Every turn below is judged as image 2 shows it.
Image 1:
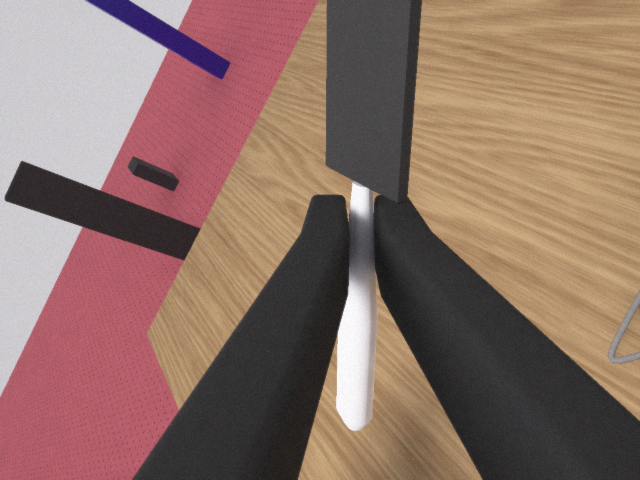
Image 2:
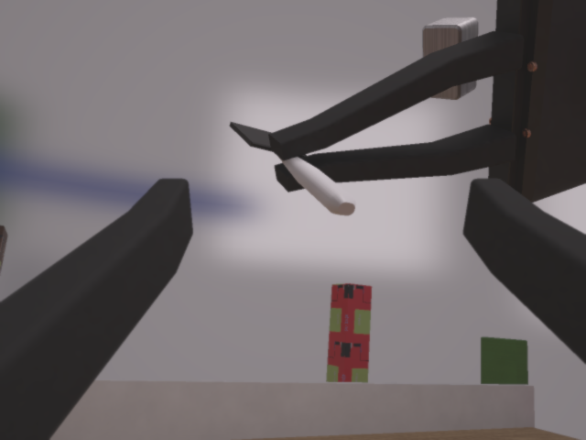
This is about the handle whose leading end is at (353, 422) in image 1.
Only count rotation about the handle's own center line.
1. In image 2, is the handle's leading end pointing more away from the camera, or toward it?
Toward
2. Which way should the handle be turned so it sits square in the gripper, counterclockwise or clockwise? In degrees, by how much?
Counterclockwise, 29°
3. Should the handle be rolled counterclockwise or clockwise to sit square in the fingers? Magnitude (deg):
Counterclockwise, 29°
